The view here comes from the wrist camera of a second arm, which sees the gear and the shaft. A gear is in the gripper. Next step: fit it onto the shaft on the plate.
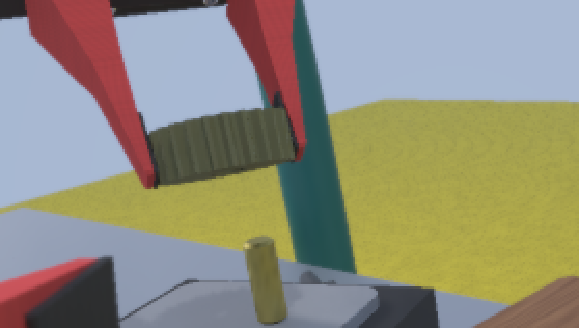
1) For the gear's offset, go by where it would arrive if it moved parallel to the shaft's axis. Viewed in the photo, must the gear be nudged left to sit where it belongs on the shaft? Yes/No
No
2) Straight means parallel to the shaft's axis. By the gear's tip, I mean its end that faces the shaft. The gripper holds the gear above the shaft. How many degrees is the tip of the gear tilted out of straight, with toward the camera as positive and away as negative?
+15°
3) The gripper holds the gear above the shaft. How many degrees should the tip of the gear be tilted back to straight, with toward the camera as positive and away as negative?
-15°
